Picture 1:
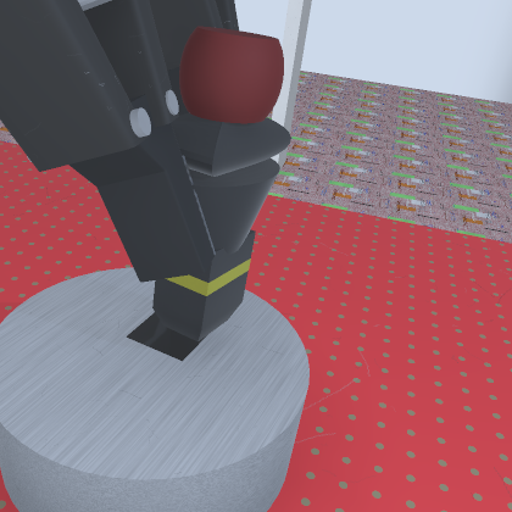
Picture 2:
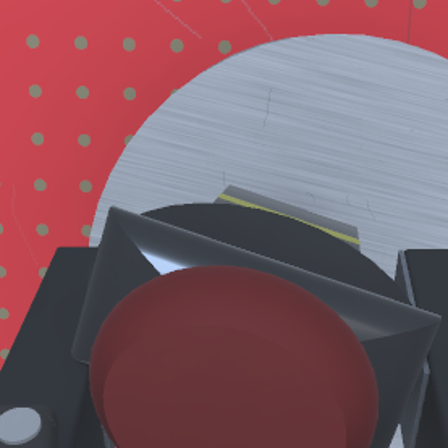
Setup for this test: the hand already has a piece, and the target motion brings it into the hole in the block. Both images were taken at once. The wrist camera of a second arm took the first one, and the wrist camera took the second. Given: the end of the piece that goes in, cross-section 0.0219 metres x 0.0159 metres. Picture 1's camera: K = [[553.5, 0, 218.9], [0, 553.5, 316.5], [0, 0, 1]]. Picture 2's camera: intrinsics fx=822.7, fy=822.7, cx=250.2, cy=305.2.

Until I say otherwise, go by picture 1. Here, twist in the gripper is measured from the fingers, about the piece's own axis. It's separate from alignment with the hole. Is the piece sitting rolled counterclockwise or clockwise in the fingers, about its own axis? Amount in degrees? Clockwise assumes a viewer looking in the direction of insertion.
17 degrees clockwise

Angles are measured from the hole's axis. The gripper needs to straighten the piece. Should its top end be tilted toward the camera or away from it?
toward

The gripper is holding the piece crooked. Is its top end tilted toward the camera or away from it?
away

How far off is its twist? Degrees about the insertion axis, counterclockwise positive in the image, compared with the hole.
-4

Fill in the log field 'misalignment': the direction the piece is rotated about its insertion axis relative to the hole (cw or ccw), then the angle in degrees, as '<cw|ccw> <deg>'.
cw 4

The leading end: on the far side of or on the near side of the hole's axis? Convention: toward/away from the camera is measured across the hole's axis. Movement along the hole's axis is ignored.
Near side

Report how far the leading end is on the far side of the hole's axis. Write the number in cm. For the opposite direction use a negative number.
-0.46

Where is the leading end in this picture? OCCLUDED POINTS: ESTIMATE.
[196, 322]

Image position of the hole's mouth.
[176, 326]

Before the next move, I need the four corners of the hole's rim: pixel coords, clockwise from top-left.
[125, 336], [172, 297], [224, 317], [182, 361]

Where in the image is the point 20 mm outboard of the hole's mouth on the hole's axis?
[180, 269]

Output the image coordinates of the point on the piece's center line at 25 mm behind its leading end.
[208, 242]

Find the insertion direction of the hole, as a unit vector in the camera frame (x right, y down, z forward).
[-0.09, 0.81, 0.58]

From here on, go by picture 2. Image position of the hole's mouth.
[262, 272]

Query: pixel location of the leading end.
[280, 243]

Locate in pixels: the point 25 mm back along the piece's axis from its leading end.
[269, 279]

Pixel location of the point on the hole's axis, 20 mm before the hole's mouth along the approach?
[264, 305]

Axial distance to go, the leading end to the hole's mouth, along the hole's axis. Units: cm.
0.54 cm

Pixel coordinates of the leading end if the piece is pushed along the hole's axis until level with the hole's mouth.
[279, 236]

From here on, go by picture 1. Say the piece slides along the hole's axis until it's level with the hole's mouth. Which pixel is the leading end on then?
[195, 337]

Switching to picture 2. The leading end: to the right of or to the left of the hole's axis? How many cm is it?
0.30 cm right

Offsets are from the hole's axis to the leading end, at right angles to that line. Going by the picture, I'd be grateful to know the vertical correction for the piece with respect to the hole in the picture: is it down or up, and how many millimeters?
Down, 6.6 mm

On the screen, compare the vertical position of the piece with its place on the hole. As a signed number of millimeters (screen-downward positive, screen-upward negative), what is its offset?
-6.6 mm
